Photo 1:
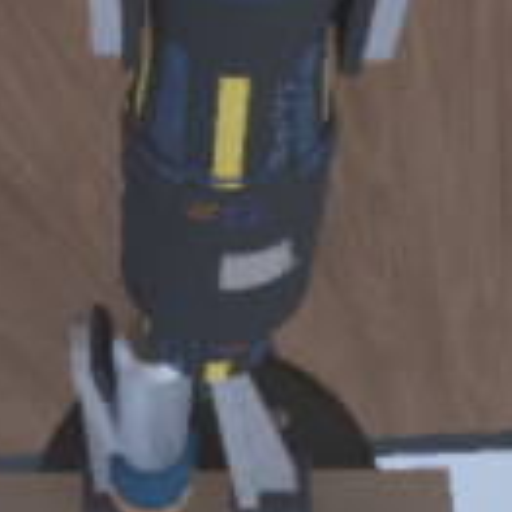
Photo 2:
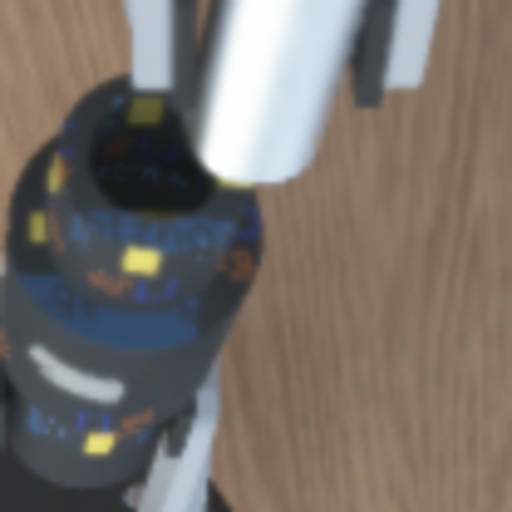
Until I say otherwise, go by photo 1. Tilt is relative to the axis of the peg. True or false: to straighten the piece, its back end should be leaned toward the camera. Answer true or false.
true

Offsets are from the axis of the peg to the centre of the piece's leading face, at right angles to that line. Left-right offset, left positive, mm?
-8.0 mm

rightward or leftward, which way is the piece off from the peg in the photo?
rightward

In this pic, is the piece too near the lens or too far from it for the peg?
Too far

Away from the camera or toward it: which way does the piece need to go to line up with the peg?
toward
